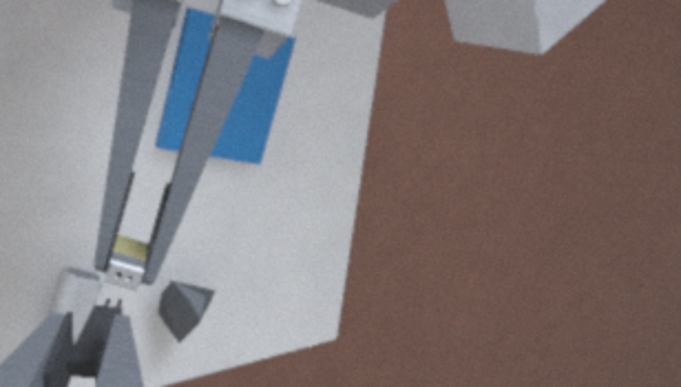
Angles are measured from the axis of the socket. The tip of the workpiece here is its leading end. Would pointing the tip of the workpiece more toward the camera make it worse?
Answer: Yes

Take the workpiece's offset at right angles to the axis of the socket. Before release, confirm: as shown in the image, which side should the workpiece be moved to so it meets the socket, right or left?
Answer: Right

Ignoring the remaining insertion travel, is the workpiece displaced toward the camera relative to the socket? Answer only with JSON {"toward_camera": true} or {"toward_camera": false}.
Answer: {"toward_camera": false}

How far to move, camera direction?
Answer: 1.3 mm toward the camera.

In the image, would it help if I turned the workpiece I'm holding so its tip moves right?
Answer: No

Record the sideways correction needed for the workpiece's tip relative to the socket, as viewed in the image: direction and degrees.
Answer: Left, 4°
